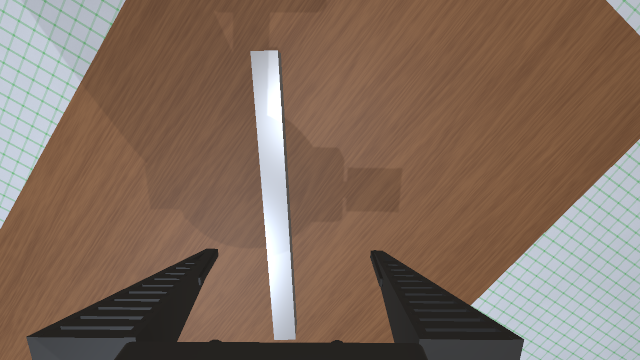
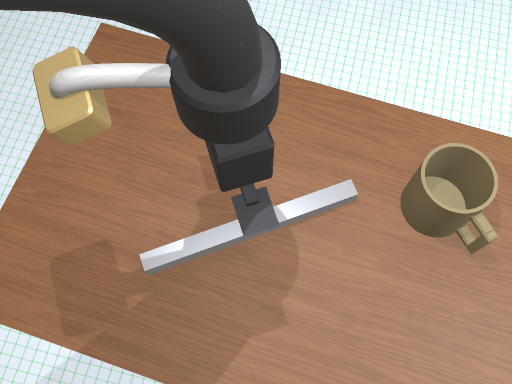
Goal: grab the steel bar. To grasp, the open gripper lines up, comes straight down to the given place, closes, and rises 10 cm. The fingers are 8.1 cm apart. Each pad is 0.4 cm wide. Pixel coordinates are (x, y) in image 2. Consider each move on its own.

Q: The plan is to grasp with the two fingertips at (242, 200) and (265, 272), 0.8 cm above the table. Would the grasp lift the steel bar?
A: Yes.

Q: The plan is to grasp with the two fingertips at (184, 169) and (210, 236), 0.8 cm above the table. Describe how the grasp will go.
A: A finger hits the steel bar on the way in.

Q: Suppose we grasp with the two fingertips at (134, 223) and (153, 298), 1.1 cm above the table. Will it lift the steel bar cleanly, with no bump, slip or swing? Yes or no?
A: No

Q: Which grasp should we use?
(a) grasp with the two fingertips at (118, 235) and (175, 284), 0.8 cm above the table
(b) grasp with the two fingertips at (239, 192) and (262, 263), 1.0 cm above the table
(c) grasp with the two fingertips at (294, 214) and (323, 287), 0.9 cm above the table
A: (b)

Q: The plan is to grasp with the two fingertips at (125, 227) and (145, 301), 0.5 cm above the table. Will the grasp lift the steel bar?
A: No

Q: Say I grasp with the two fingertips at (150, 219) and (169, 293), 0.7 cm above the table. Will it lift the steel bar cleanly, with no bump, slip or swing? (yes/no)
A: no
